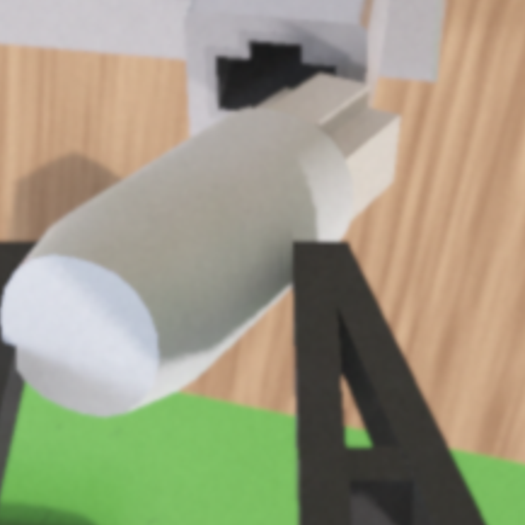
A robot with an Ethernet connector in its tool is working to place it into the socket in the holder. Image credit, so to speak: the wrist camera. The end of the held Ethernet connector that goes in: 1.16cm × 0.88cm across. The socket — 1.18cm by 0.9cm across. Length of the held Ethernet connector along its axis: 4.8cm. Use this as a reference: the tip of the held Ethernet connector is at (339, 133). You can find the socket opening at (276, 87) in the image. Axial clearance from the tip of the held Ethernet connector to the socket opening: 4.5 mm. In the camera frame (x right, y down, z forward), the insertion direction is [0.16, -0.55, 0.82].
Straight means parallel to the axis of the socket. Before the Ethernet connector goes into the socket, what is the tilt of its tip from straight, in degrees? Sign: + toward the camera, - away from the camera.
-19°
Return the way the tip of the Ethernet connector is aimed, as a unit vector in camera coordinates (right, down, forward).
[0.41, -0.18, 0.90]
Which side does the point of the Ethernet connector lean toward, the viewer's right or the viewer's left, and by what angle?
The viewer's right, 18°
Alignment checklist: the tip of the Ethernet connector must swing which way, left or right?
left
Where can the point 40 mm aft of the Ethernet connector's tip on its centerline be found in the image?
(134, 292)
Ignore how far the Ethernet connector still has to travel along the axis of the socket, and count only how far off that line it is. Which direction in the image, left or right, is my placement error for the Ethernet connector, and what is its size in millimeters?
Right, 6.9 mm
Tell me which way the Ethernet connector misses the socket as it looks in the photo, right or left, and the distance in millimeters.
Right, 6.9 millimeters
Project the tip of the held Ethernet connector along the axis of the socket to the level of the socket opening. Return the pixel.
(345, 103)
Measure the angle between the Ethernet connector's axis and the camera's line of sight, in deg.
27°
